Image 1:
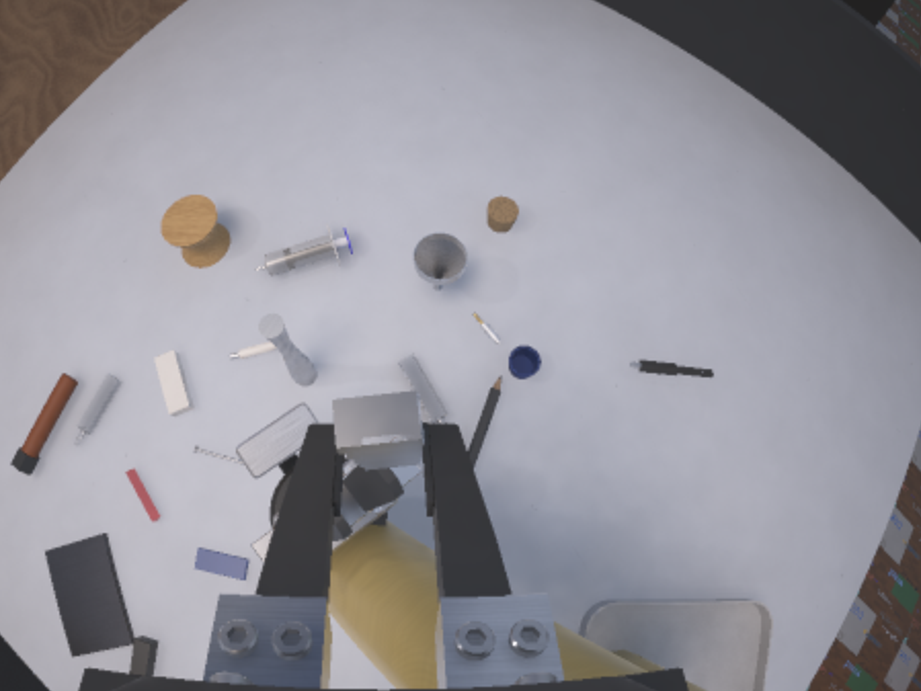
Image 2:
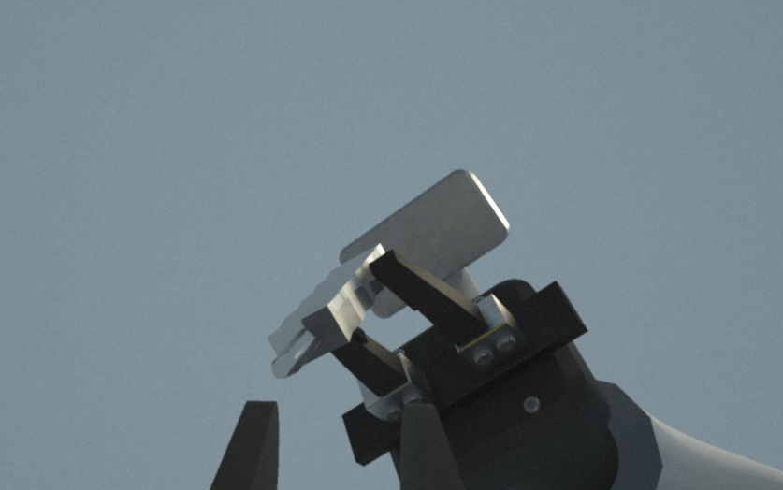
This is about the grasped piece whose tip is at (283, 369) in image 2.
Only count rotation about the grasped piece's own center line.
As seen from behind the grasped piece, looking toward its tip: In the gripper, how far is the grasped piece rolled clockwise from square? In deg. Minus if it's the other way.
-5.8
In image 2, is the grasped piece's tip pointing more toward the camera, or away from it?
toward
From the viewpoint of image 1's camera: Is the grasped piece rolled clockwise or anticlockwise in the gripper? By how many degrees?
5.8° anticlockwise
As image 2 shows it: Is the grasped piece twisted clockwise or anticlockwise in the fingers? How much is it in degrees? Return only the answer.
5.8° clockwise
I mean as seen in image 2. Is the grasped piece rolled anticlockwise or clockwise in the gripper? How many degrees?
5.8° clockwise
